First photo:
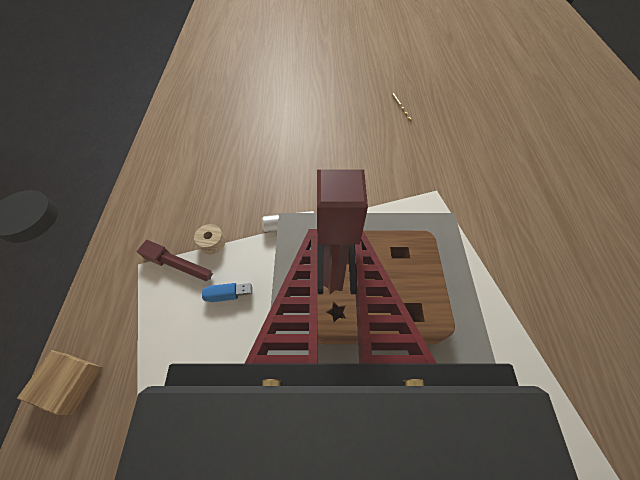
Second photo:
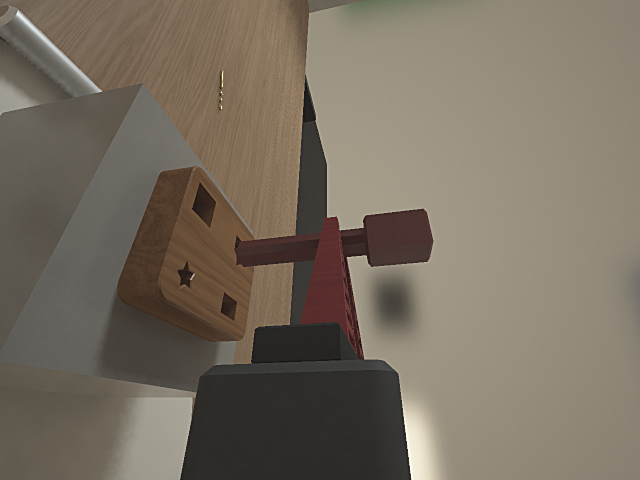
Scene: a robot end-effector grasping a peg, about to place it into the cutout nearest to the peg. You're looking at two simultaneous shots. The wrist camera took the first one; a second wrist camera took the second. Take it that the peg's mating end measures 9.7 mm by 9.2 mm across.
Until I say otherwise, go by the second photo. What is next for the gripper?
Move the peg 6.3 mm down in the image. Then guide it straight in.
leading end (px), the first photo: (332, 284)
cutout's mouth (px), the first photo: (337, 312)
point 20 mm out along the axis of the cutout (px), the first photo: (339, 298)
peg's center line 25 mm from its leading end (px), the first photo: (335, 258)
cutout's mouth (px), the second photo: (186, 276)
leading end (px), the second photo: (239, 254)
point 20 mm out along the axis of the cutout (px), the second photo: (235, 272)
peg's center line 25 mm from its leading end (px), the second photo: (305, 248)
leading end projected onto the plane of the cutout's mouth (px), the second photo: (185, 259)
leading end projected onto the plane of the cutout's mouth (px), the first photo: (331, 301)
